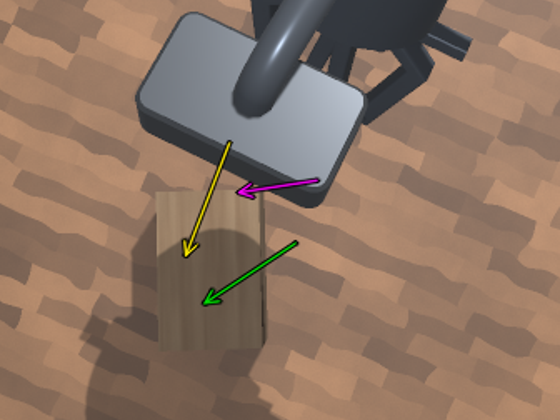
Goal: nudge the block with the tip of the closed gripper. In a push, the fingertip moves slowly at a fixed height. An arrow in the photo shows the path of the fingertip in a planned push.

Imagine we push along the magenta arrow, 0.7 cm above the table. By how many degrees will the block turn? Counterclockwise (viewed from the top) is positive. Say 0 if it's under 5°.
14
